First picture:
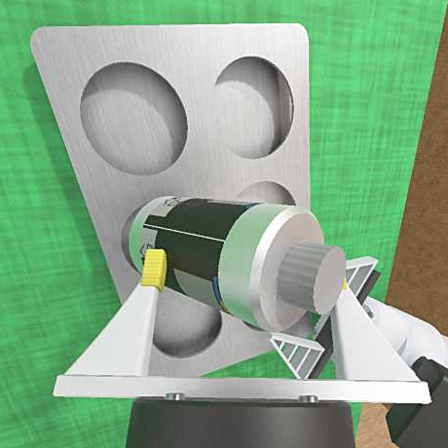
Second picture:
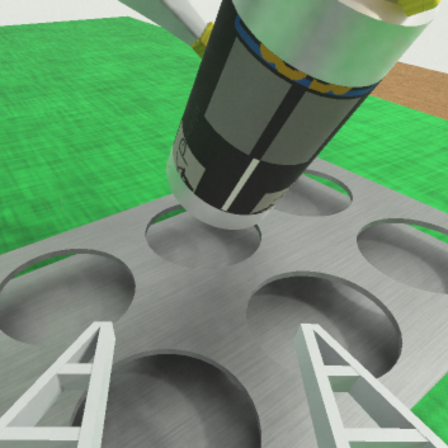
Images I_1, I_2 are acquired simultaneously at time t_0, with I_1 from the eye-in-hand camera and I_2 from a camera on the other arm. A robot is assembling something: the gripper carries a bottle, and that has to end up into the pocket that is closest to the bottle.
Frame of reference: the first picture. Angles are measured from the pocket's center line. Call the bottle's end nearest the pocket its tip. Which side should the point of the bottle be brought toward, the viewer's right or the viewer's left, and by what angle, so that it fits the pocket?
The viewer's right, 27.3°
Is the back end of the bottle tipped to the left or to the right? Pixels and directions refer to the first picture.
right
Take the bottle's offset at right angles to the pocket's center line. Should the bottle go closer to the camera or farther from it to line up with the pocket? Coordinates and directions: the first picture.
Farther
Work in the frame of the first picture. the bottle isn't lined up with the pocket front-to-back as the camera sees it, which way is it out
forward, toward the camera
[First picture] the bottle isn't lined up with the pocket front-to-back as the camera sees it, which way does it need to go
back, away from the camera
